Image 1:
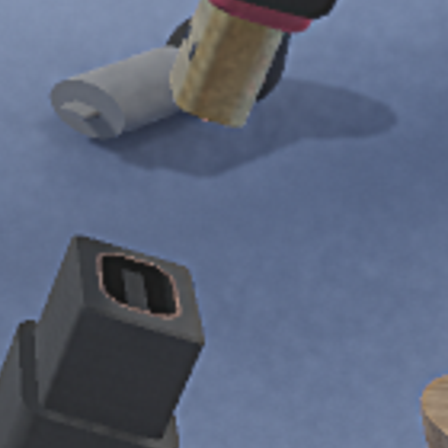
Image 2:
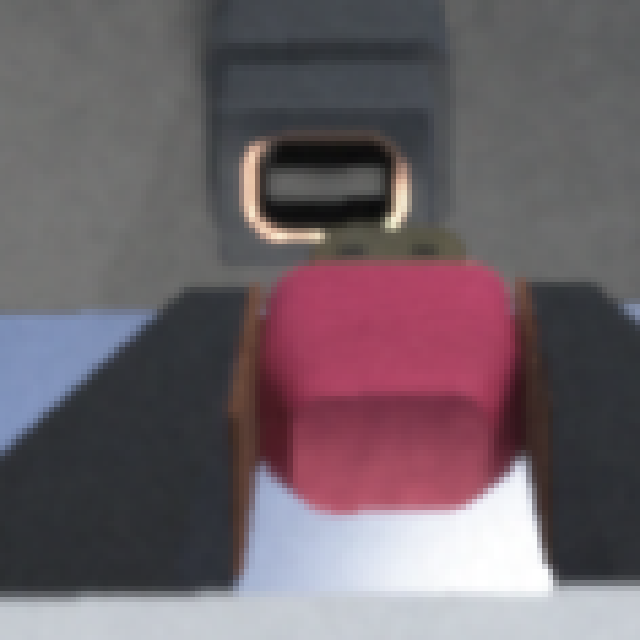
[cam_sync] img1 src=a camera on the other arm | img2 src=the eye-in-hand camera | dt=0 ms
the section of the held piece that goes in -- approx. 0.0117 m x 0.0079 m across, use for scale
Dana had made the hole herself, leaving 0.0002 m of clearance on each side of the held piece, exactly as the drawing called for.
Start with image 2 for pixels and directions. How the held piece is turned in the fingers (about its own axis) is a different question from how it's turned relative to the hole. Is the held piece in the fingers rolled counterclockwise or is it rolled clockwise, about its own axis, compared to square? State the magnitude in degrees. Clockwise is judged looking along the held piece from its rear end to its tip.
0°
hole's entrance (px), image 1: (138, 285)
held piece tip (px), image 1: (205, 101)
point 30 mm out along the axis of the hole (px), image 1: (243, 33)
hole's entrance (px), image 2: (325, 186)
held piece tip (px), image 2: (388, 275)
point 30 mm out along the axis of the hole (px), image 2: (315, 320)
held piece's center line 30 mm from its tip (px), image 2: (391, 449)
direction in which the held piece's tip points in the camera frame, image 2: [-0.03, -0.27, 0.96]
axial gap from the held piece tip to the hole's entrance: 20.3 mm
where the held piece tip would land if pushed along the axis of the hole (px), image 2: (387, 189)
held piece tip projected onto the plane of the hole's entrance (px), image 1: (137, 264)
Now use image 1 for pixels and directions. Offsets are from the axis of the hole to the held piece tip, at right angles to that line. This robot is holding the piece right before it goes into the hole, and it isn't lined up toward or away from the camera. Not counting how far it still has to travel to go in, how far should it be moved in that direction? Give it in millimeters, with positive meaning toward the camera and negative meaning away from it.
+5.1 mm
